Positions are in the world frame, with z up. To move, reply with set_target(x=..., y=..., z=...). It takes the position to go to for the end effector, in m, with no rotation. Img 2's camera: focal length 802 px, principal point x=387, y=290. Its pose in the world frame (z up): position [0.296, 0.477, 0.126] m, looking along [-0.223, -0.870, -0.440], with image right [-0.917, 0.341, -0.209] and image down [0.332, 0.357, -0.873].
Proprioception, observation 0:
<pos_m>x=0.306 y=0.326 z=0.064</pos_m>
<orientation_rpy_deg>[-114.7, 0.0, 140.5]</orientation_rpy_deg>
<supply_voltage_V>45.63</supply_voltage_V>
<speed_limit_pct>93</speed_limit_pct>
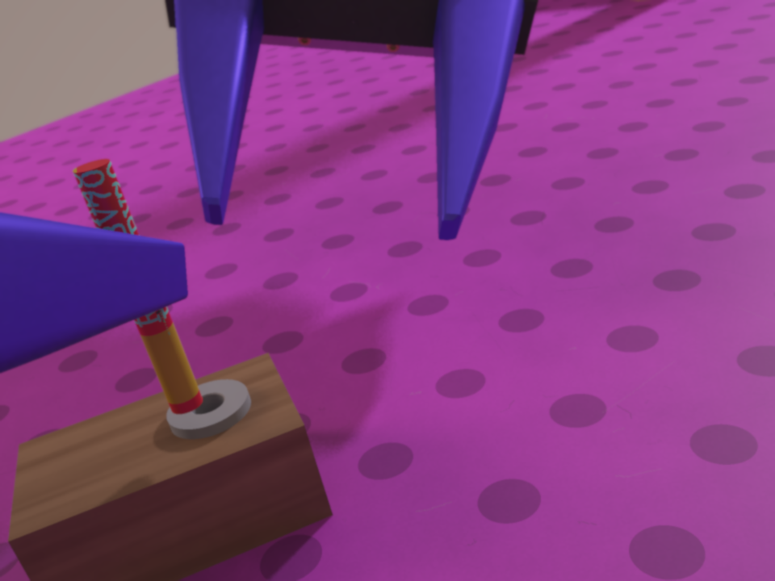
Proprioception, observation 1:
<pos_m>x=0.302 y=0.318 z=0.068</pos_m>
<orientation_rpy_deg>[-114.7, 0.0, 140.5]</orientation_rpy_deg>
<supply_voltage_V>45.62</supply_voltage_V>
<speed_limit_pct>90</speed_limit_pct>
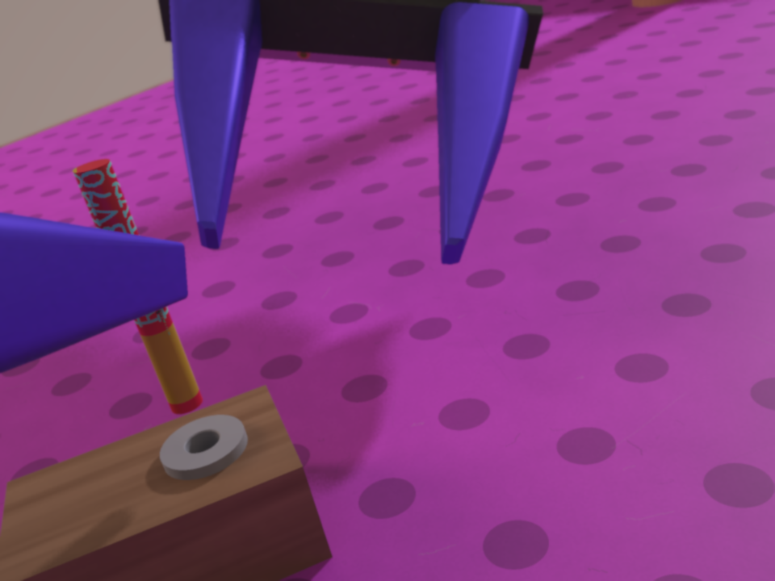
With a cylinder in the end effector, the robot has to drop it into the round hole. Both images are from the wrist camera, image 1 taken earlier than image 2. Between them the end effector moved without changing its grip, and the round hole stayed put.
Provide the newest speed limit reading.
90%

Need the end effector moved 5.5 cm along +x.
set_target(x=0.357, y=0.318, z=0.068)

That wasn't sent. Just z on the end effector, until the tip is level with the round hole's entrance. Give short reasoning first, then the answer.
Now at x=0.302 y=0.318 z=0.068
Move by x=0.000 y=0.000 z=-0.010
x: 0.302 + 0.000 = 0.302
y: 0.318 + 0.000 = 0.318
z: 0.068 - 0.010 = 0.058
Answer: set_target(x=0.302, y=0.318, z=0.058)
